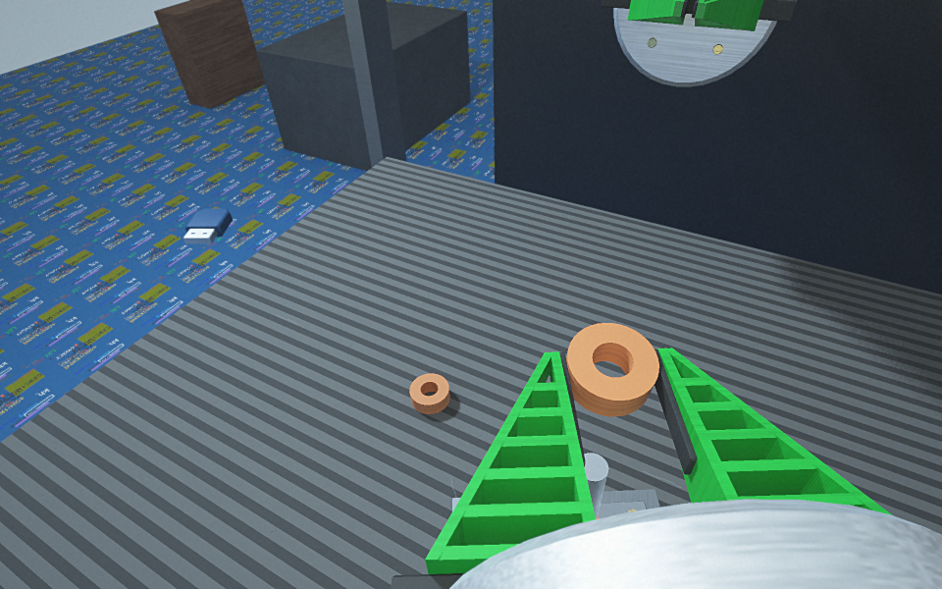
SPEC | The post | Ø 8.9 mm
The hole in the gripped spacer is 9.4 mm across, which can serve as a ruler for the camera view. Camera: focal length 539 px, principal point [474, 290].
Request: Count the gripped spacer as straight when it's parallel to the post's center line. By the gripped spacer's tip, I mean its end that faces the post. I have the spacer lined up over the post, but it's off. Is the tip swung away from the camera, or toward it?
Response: Away from the camera.

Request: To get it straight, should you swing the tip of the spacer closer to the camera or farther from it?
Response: closer

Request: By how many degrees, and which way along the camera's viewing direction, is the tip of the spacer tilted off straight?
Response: 9° away from the camera

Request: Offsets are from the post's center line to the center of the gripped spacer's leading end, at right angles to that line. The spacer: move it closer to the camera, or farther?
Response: Closer

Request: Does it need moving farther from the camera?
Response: No.

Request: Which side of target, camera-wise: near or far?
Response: Far.

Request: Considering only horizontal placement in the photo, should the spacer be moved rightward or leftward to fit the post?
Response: It should be moved rightward.

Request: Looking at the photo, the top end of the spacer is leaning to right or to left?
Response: right

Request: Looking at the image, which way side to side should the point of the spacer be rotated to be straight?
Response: Right

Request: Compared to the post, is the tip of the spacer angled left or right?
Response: Left.
